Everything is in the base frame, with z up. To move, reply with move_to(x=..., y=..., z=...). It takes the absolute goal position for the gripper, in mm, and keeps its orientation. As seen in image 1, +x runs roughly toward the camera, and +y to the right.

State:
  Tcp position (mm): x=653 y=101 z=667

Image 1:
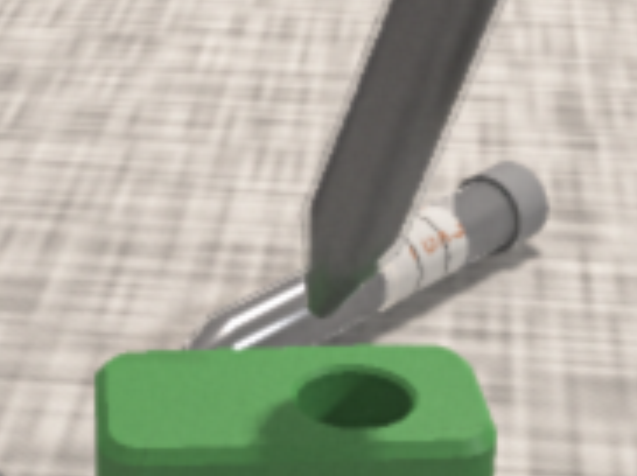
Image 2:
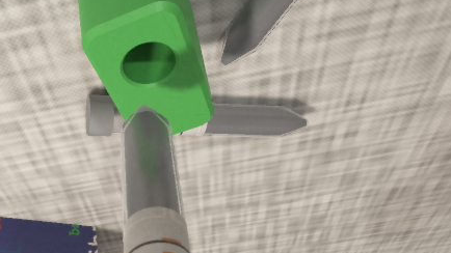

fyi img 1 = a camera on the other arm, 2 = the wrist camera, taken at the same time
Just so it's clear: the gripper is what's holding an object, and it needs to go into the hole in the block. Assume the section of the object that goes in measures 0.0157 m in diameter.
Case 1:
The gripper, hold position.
move_to(x=653, y=101, z=667)
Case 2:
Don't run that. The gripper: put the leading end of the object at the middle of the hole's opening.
move_to(x=658, y=106, z=655)
